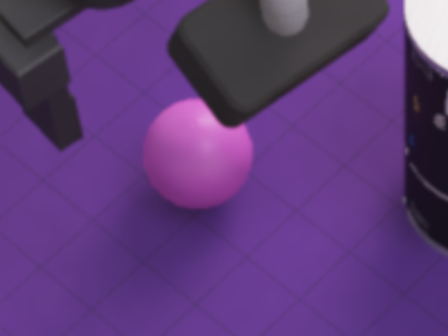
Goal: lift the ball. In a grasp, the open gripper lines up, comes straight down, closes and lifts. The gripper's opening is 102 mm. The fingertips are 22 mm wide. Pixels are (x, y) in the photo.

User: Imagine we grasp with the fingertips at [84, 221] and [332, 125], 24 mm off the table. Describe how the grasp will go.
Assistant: It's held firmly, and lifts cleanly.
